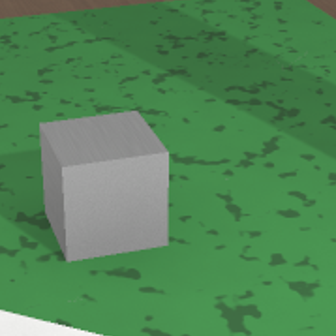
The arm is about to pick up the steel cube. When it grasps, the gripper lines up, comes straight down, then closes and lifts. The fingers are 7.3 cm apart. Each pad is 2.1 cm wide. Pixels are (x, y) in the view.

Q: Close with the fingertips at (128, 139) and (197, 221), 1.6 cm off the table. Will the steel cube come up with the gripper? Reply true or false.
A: true
